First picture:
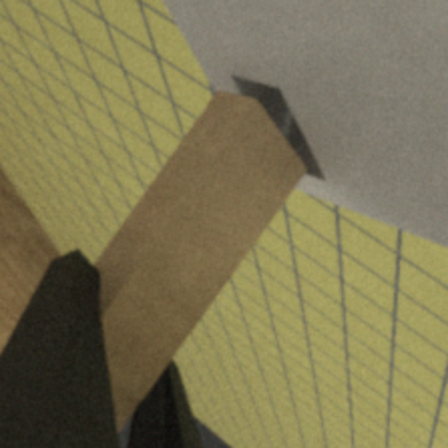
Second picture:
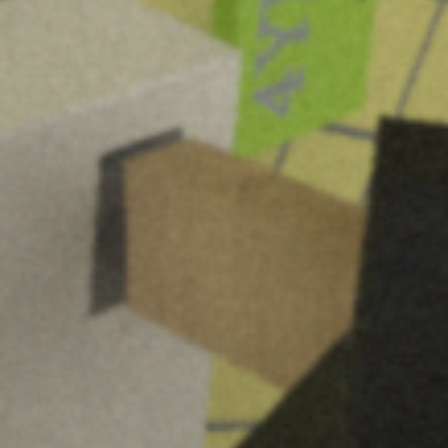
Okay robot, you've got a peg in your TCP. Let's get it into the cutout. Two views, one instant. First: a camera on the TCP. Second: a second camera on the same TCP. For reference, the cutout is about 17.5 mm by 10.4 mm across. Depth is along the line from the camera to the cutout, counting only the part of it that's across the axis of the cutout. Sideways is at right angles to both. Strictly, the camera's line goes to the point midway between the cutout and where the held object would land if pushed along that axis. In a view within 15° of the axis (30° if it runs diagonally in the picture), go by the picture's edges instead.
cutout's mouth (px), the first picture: (279, 129)
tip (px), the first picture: (263, 130)
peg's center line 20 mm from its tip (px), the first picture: (182, 244)
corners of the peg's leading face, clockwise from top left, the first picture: (217, 89), (256, 99), (307, 169), (269, 158)
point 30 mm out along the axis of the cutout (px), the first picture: (138, 284)
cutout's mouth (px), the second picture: (136, 221)
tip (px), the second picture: (160, 223)
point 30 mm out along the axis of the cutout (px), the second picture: (370, 359)
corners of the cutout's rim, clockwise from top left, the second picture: (99, 154), (183, 124), (170, 282), (88, 319)
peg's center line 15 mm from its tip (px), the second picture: (269, 273)
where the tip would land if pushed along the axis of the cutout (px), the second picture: (152, 218)
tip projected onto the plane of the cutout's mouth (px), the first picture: (269, 124)

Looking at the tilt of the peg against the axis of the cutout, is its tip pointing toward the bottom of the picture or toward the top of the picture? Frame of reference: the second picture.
down

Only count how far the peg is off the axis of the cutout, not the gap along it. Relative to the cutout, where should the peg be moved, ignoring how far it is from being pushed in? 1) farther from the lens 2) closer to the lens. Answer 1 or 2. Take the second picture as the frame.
2

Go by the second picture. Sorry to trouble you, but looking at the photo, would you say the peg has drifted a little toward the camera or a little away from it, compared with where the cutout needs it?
away

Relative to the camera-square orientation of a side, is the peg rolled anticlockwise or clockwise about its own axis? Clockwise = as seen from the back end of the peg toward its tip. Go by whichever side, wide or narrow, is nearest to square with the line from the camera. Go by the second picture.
anticlockwise

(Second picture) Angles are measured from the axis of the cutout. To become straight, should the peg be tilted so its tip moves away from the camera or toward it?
It should be tilted so its tip moves toward the camera.

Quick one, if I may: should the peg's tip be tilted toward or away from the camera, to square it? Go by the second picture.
Toward
